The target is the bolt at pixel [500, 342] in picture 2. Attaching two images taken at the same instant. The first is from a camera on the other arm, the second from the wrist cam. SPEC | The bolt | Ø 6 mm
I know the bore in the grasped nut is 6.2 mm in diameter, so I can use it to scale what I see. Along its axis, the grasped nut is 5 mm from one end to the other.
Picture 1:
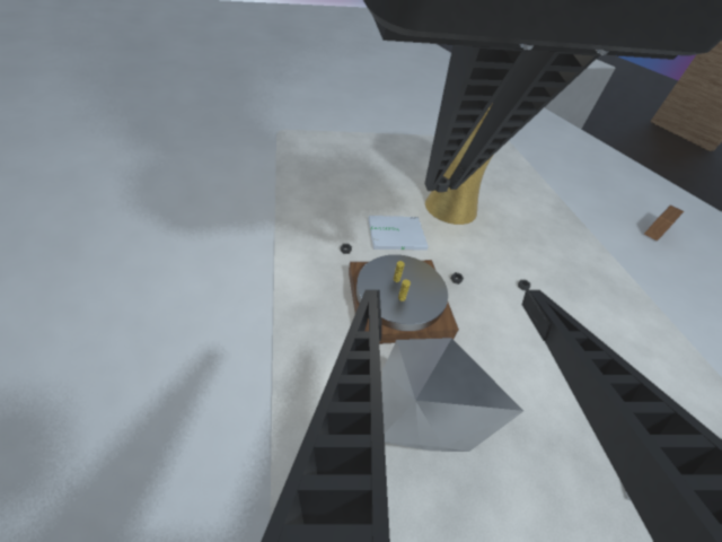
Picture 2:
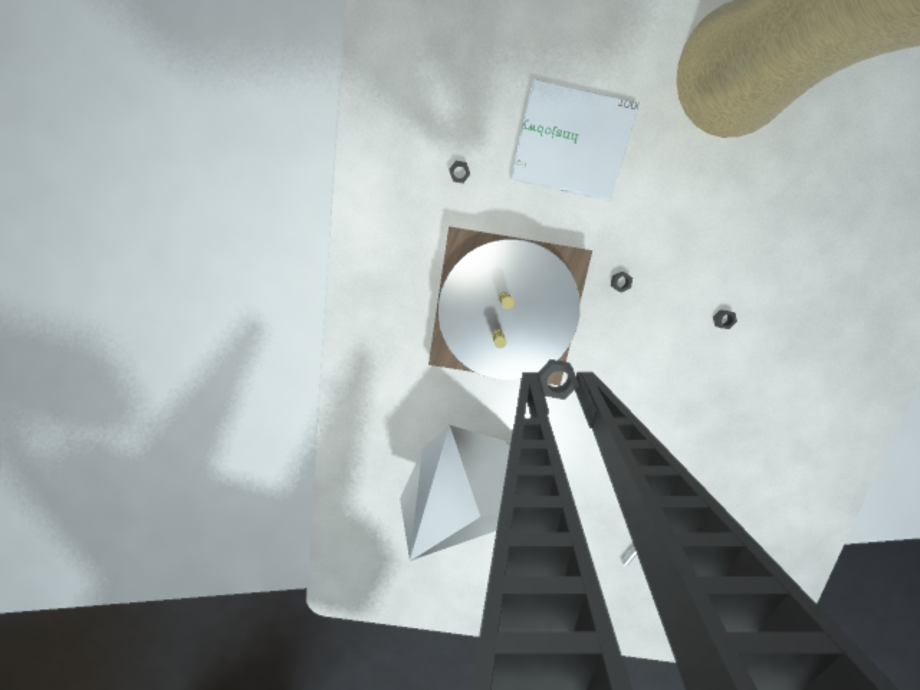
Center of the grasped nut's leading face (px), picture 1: (439, 187)
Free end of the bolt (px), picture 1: (406, 282)
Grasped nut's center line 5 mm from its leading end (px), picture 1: (441, 180)
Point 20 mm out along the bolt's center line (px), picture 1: (412, 262)
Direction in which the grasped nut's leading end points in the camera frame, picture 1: [-0.05, 0.69, 0.72]
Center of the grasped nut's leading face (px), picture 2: (555, 376)
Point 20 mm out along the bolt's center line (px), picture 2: (504, 354)
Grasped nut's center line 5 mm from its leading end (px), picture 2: (558, 382)
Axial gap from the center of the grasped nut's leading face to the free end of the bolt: 73 mm
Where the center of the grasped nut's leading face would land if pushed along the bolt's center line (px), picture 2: (521, 324)
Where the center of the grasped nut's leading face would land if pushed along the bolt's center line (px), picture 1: (413, 271)
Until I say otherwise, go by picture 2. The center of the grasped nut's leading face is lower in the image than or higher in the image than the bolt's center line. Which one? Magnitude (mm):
9 mm higher
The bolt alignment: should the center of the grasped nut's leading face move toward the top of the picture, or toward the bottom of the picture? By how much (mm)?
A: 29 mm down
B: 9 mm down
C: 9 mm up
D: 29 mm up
B
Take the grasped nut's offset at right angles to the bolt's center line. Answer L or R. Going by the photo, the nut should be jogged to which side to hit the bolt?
L
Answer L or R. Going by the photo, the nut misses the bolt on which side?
R
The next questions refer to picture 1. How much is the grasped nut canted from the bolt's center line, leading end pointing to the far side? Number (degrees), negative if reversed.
1.7
